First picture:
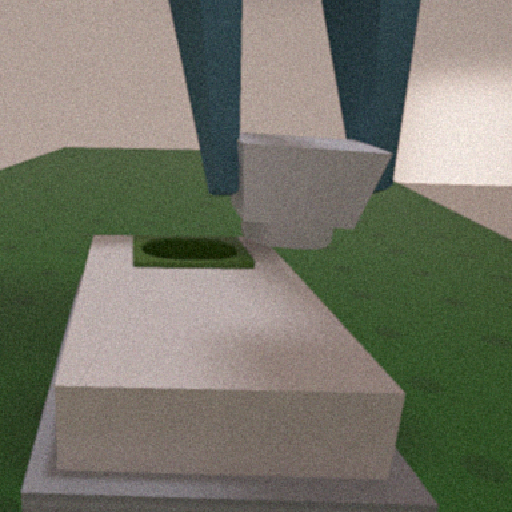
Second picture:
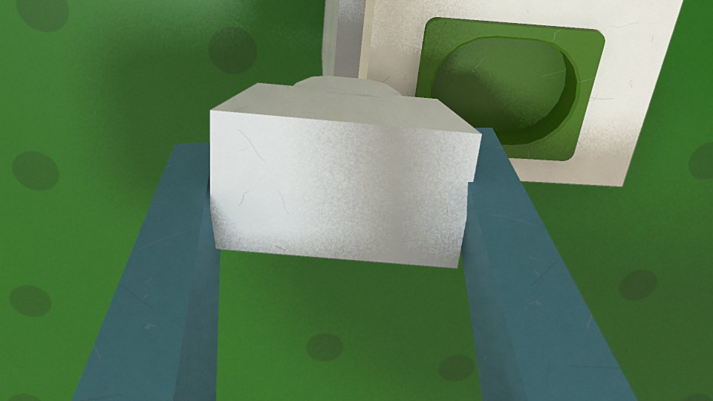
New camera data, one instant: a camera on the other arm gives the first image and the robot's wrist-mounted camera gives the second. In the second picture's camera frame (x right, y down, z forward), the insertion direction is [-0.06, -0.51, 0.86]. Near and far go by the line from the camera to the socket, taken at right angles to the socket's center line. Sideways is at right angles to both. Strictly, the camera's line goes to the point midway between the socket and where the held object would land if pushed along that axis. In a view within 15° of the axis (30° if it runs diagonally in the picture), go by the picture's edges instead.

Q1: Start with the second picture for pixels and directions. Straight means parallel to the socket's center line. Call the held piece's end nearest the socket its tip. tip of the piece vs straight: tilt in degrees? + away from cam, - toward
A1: +5°

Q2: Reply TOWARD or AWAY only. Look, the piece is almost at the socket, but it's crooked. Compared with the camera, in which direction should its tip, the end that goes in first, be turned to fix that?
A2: TOWARD

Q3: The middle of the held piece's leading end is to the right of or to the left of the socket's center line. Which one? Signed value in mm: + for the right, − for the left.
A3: -28

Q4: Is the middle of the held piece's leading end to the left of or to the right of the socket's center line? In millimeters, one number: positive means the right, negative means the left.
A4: -28

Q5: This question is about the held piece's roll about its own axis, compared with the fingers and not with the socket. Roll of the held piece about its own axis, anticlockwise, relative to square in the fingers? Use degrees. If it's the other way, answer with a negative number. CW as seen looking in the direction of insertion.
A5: -7

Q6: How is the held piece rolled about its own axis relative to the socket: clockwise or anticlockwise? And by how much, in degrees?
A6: 0°

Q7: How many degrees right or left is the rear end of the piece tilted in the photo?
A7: 2° left.

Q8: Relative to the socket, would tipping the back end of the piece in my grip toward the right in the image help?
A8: Yes
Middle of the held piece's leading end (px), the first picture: (284,237)
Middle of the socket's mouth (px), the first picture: (189,248)
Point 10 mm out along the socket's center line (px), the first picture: (190,212)
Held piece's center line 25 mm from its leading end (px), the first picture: (302,148)
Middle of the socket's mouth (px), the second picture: (504,94)
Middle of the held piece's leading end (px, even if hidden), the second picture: (344,126)
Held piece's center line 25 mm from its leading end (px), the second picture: (340,187)
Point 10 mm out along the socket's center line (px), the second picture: (519,118)
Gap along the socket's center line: 1 mm
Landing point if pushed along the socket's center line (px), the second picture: (344,123)
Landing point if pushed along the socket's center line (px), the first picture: (283,241)

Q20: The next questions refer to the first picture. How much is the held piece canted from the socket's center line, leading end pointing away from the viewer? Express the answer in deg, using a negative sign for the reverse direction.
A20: 3
